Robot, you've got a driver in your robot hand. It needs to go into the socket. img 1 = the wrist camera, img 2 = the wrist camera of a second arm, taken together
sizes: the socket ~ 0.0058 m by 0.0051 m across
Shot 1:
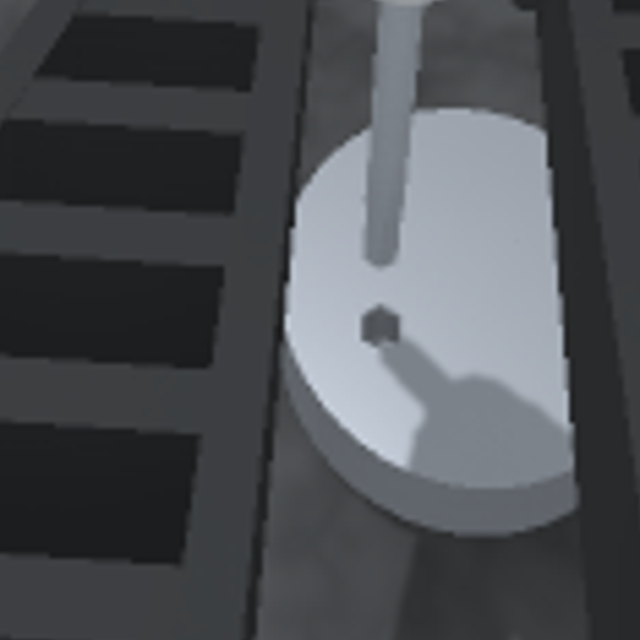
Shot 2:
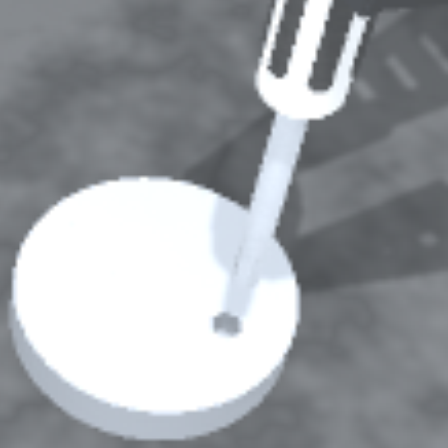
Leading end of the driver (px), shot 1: [380, 252]
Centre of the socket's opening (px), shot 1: [381, 326]
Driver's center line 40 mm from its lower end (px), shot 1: [399, 32]
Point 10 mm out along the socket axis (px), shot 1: [385, 279]
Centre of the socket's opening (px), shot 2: [227, 323]
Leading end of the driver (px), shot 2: [244, 279]
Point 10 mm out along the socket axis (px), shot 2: [235, 293]
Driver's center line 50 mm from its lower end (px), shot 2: [299, 93]
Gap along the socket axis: 1.56 cm
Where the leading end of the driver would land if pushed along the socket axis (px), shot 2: [230, 327]
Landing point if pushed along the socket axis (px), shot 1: [373, 327]
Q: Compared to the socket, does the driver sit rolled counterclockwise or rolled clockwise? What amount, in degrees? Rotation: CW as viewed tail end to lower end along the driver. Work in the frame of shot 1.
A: Hard to tell from this view: probably between 31 deg clockwise and 3 deg counterclockwise. I'd look again from closer, or from another side.
